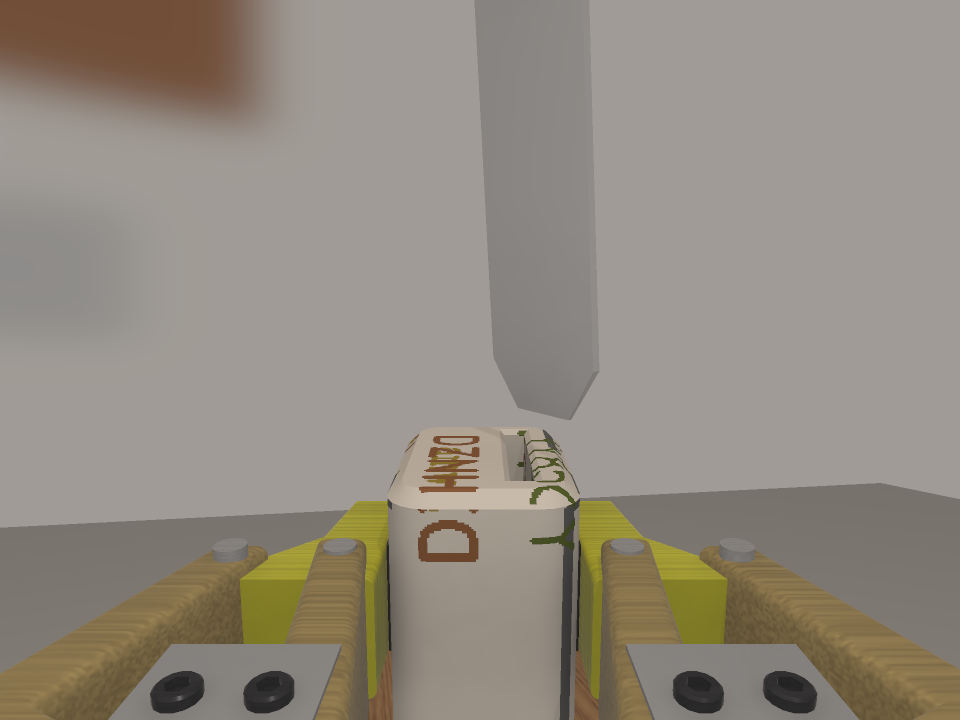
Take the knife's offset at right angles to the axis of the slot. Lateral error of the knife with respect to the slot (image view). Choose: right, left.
Right
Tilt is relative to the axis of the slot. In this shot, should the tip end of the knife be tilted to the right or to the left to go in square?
It should be tilted to the left.
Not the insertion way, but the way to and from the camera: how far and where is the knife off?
1.5 mm too close to the camera
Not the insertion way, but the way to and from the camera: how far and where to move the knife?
1.5 mm farther from the camera
